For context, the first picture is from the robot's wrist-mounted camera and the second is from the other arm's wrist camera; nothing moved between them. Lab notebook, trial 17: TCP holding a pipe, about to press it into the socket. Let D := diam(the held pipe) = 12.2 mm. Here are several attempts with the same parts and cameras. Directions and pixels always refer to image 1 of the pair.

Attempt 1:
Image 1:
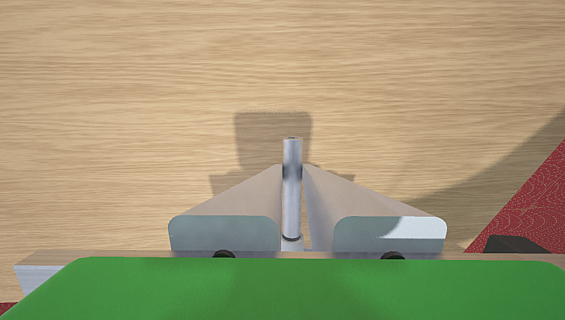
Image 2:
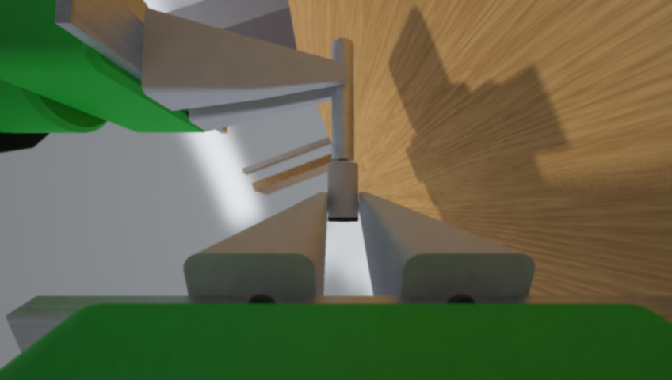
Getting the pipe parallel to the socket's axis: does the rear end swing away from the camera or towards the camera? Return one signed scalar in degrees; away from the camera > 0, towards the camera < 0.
0.0
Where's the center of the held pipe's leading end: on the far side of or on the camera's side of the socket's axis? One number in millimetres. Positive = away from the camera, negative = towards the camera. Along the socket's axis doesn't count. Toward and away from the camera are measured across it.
0.0
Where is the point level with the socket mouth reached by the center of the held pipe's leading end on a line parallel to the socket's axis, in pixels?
(291, 235)
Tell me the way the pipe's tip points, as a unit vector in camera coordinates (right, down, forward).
[0.00, 0.96, 0.28]

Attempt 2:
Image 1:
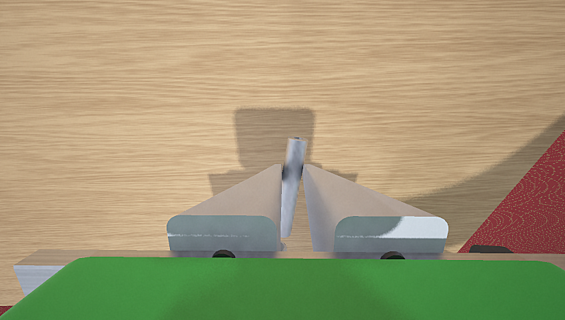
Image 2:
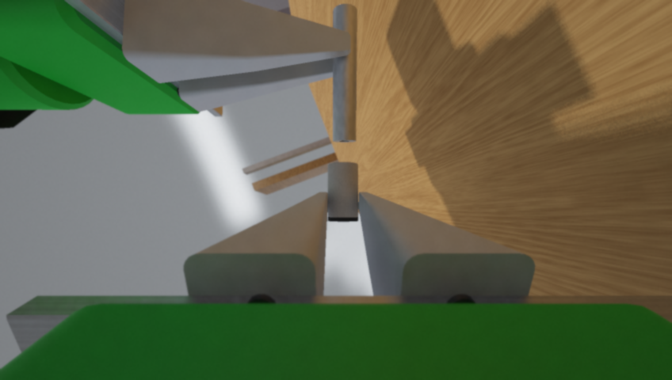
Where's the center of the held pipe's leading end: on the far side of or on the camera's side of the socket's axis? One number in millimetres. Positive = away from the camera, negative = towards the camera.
0.5
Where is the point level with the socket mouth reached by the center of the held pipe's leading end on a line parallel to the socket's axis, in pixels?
(282, 246)
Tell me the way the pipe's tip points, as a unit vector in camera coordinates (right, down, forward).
[-0.15, 0.95, 0.28]

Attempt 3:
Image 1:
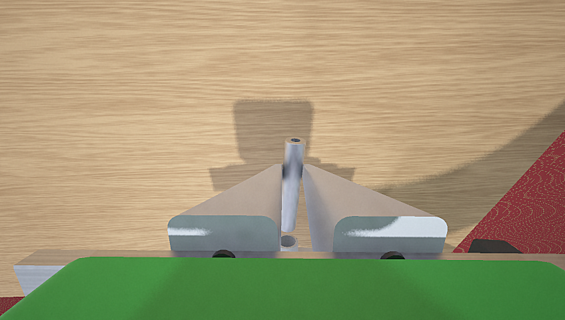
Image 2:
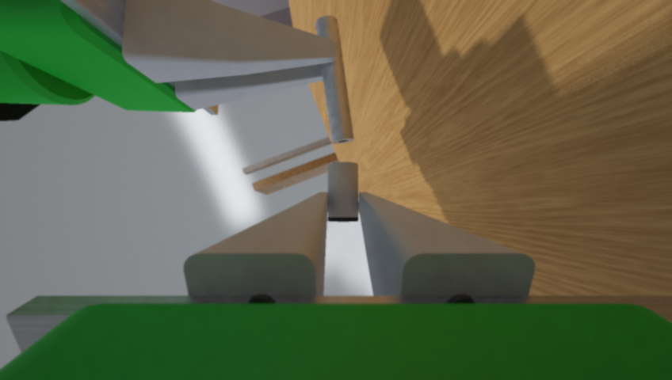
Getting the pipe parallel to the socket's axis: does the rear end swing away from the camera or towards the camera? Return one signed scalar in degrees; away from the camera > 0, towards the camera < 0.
7.9
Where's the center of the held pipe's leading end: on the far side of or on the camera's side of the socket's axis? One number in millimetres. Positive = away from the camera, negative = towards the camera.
0.0
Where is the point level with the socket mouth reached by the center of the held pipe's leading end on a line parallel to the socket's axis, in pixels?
(286, 240)
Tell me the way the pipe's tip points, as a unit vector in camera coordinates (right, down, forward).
[-0.07, 0.89, 0.44]

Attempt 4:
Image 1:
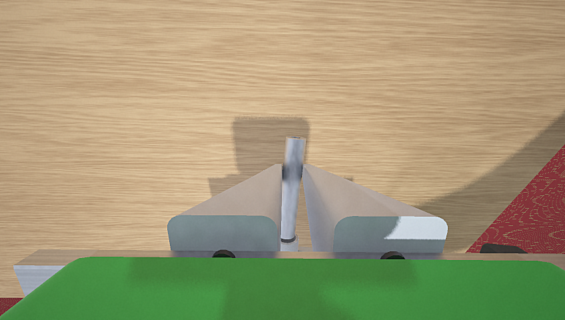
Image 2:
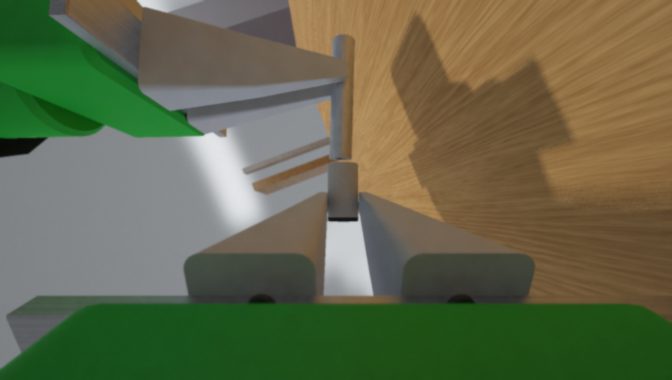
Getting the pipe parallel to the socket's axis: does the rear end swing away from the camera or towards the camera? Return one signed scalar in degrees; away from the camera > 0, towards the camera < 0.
-1.6
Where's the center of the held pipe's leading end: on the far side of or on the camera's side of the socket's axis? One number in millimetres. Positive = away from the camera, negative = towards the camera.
-1.3
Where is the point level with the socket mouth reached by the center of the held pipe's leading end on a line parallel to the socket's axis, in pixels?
(285, 238)
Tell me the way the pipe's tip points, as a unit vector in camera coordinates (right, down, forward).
[-0.09, 0.97, 0.24]

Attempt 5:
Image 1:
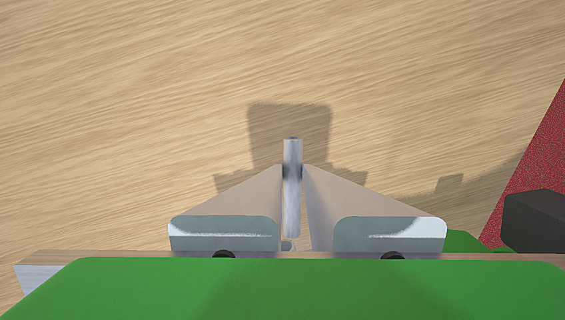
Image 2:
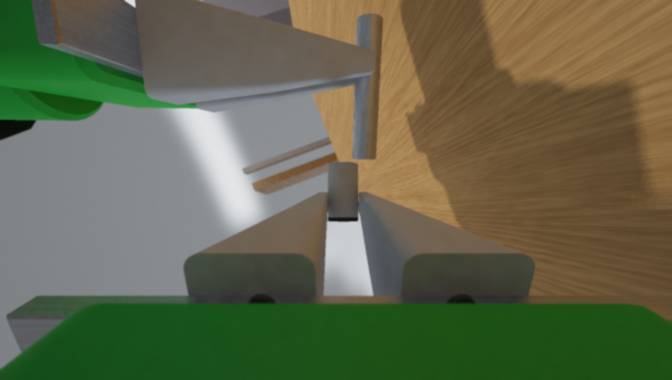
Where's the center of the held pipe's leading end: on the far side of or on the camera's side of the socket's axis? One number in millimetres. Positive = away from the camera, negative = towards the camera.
9.2
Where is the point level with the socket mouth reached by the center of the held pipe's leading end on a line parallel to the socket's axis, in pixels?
(292, 234)
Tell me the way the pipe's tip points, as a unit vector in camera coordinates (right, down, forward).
[0.00, 0.96, 0.28]

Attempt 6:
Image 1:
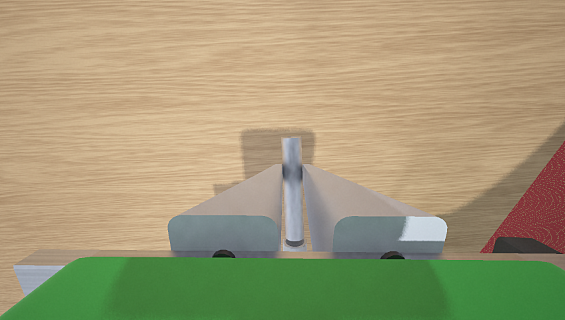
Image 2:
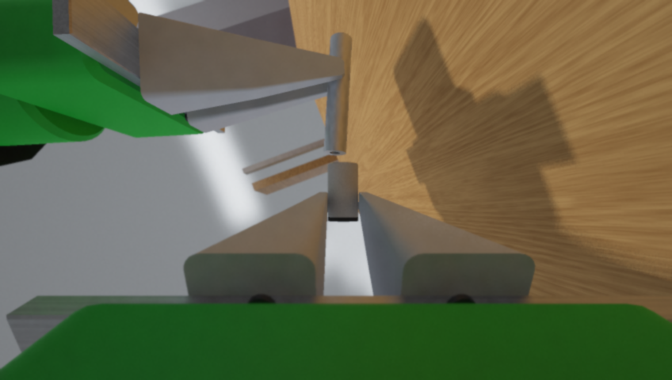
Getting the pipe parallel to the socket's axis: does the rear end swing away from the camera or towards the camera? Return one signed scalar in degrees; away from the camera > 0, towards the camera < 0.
-3.1
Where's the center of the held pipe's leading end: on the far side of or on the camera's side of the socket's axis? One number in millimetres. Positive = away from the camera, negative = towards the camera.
-4.3
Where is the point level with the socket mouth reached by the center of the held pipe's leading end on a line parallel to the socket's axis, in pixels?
(294, 244)
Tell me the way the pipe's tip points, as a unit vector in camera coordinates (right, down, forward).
[0.04, 0.98, 0.17]
